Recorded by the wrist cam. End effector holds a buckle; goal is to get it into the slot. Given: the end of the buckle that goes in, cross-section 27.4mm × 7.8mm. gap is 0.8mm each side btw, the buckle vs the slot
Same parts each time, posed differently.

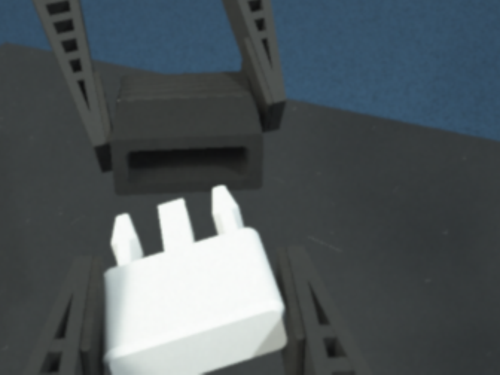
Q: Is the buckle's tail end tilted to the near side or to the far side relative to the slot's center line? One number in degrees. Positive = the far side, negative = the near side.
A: -4
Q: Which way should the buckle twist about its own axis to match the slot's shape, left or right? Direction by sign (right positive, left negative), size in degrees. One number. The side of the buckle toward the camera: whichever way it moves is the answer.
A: 12
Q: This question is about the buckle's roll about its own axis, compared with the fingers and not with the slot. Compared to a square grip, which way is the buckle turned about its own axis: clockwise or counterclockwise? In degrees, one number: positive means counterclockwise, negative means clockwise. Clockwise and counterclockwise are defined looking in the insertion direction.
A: 12
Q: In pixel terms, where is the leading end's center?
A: x=174, y=215
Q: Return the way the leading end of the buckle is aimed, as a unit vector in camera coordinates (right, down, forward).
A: [-0.15, -0.32, 0.93]

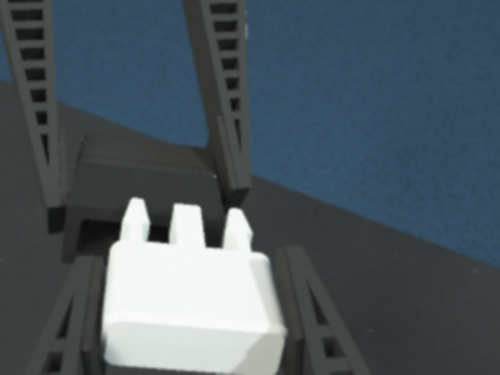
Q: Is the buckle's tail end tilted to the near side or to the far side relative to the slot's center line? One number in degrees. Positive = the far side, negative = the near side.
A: -4
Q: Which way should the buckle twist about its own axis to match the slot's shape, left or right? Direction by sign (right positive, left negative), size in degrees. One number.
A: 0
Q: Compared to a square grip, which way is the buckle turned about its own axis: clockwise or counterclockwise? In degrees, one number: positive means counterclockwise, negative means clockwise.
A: -11
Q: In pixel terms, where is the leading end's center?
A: x=184, y=219
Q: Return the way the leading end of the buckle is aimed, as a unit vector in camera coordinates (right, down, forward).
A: [-0.07, -0.27, 0.96]

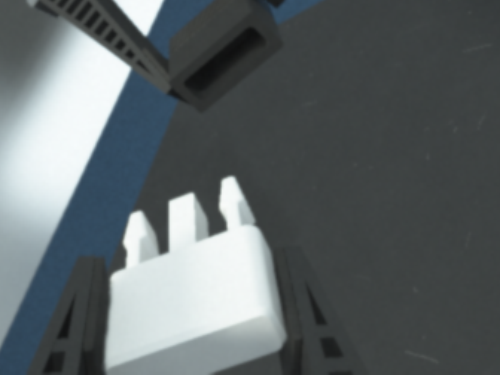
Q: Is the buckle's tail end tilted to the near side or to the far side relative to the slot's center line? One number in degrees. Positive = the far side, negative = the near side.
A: 0
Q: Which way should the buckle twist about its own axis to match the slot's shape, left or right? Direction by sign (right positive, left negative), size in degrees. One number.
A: -20
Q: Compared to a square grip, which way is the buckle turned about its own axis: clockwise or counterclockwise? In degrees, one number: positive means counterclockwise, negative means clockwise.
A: 22
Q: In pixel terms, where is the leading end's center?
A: x=188, y=208
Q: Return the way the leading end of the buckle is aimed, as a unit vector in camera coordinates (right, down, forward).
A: [-0.04, -0.39, 0.92]

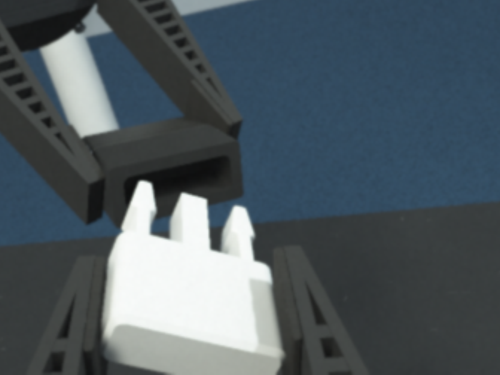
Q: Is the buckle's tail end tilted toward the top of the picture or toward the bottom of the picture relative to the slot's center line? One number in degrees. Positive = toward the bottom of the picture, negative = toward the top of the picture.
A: 18
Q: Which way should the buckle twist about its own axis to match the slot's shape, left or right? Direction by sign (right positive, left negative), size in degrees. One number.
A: -21
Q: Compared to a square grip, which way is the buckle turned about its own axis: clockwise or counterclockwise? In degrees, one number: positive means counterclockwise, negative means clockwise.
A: -21
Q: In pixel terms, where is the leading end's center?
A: x=187, y=208
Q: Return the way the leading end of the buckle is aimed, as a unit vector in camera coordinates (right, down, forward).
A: [-0.04, -0.39, 0.92]
